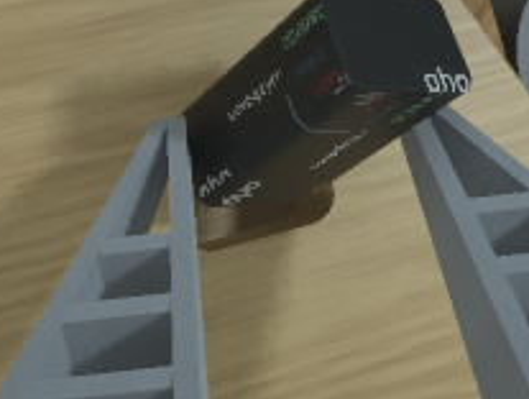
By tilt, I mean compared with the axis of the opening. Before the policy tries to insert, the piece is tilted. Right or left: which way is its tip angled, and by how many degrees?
Left, 20 degrees
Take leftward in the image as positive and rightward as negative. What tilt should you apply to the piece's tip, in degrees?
-20°
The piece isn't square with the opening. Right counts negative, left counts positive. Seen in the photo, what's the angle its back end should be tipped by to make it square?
20°
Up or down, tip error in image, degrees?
Down 22°
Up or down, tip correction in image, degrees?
Up 22°
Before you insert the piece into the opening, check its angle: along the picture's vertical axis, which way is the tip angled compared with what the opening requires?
Down
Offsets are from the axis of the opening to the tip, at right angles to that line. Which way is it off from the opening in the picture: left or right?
Left
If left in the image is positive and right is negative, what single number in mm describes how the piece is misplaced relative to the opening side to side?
+2 mm
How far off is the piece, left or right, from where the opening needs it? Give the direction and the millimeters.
2 mm left
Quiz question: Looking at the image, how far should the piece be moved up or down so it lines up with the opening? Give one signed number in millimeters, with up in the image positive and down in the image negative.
-2 mm
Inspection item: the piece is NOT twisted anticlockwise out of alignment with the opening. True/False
True
